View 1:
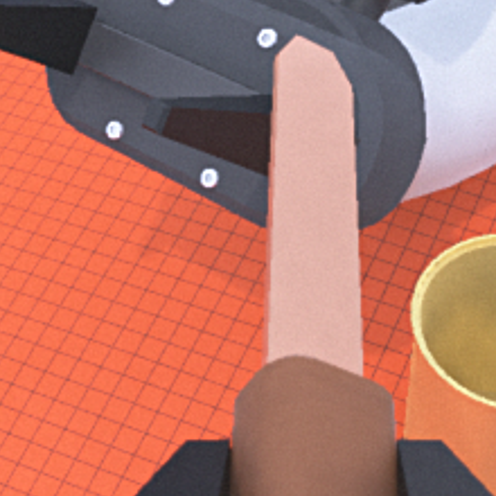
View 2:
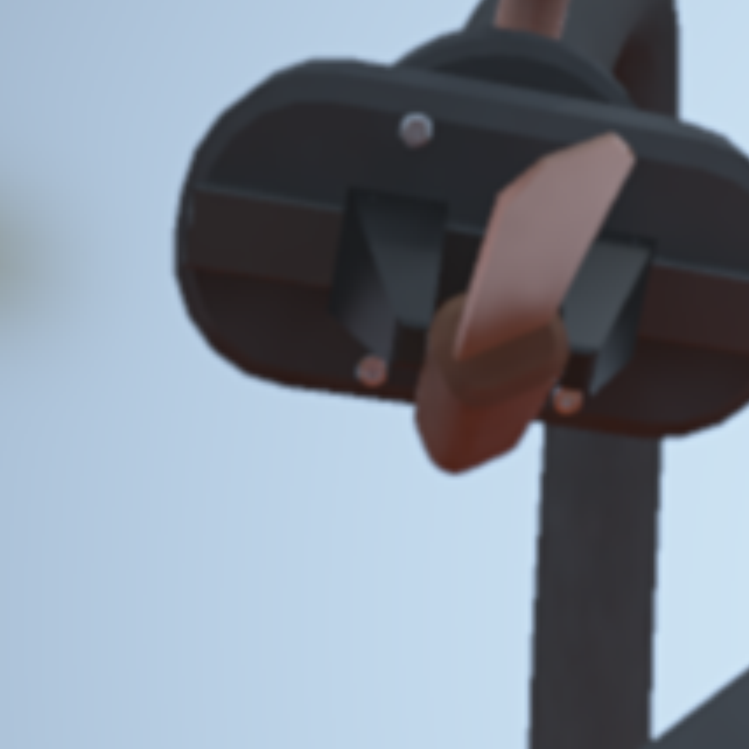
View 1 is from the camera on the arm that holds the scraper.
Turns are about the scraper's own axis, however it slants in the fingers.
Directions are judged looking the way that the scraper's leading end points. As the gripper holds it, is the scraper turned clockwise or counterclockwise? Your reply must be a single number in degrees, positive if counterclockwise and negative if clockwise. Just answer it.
-31
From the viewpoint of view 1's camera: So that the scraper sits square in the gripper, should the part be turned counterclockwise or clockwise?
counterclockwise
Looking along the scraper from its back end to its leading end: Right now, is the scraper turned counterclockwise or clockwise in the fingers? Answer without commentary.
clockwise
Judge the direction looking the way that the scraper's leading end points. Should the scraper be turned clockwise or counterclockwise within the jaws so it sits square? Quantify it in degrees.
counterclockwise, 31°
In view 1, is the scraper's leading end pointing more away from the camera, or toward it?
away
